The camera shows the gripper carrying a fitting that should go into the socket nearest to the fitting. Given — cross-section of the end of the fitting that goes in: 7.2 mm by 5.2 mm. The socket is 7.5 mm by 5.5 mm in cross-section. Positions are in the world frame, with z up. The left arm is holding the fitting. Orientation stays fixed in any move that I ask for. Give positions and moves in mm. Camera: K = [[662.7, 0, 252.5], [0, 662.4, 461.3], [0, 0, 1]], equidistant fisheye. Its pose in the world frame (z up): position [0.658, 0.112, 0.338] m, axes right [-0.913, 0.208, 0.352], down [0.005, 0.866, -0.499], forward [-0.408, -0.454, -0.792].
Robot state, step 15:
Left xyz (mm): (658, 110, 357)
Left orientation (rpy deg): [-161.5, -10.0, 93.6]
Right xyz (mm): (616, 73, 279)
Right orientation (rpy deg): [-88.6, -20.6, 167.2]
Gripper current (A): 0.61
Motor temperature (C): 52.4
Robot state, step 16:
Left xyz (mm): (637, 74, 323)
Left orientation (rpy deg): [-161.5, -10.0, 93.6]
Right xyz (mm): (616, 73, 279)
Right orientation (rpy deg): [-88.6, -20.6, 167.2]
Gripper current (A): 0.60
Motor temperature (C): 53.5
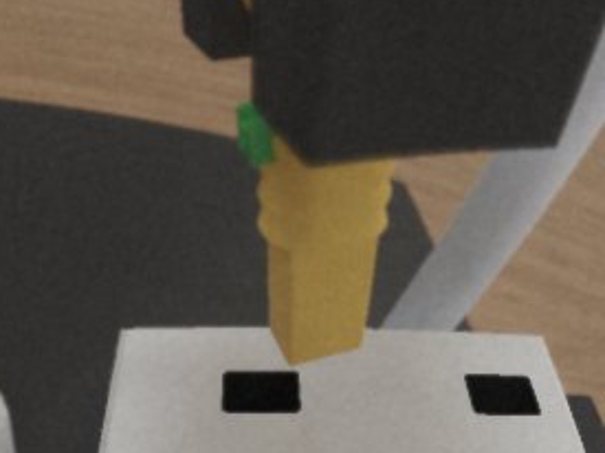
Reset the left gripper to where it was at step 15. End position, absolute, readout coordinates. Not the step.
(658, 110, 357)
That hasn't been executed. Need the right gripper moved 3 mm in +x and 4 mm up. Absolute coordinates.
(619, 73, 283)
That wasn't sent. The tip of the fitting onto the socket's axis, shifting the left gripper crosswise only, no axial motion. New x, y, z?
(641, 73, 321)
